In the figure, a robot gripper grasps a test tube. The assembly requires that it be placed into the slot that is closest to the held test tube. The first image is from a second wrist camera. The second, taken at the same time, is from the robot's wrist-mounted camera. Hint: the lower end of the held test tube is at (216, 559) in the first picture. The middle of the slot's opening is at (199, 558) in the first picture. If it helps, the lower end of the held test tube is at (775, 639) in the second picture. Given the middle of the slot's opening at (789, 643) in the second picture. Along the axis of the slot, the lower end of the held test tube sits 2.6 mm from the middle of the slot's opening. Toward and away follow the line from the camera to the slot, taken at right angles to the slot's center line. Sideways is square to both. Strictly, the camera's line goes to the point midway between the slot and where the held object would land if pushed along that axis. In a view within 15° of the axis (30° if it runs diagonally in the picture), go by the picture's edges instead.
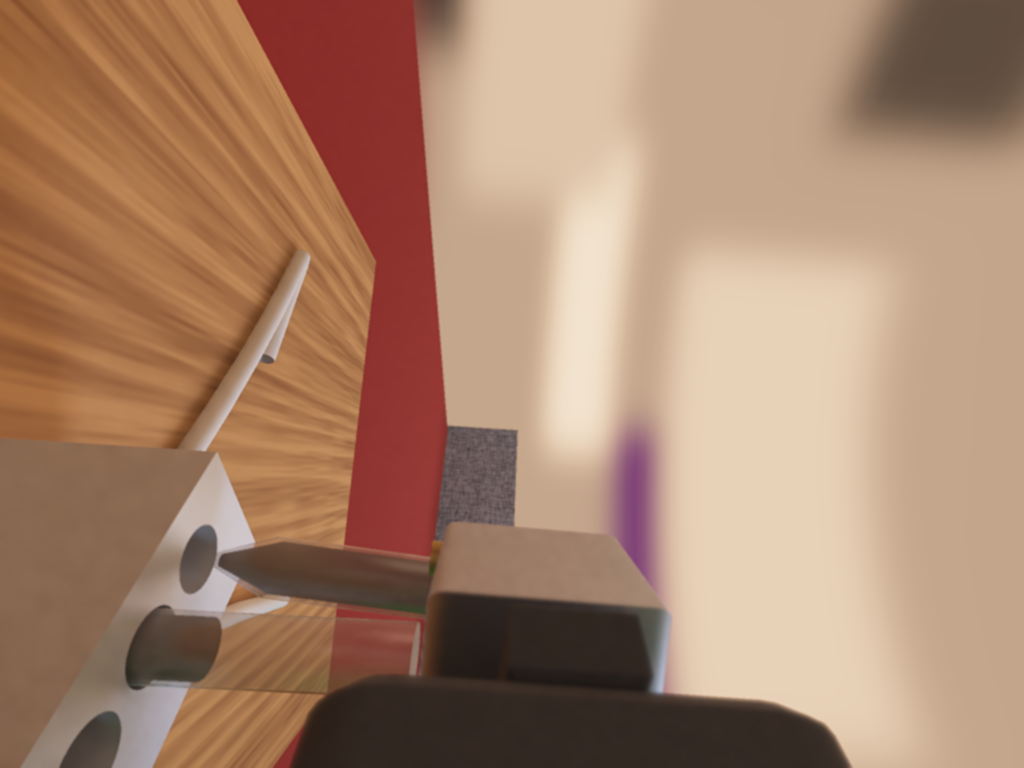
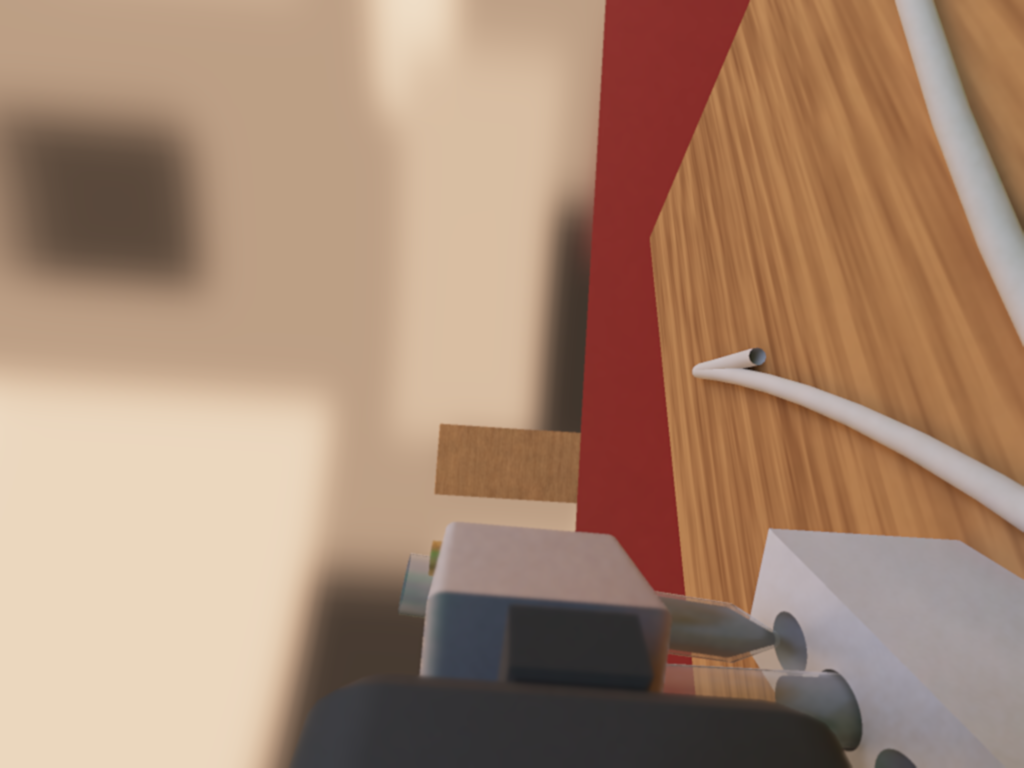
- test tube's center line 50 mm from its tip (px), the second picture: (528, 601)
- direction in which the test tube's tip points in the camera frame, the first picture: [-0.98, -0.17, -0.10]
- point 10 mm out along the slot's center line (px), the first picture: (256, 561)
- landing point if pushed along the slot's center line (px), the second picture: (788, 639)
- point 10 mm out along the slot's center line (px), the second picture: (739, 641)
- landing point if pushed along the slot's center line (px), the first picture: (201, 558)
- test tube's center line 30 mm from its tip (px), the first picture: (384, 581)
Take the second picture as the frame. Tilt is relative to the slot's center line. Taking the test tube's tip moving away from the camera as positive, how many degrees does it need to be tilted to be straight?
-5.1°
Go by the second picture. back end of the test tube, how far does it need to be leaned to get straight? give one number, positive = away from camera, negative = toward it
+5.1°
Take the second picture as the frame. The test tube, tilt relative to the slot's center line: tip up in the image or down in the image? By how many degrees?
down, 4.7°
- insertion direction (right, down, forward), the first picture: [-1.00, -0.07, -0.04]
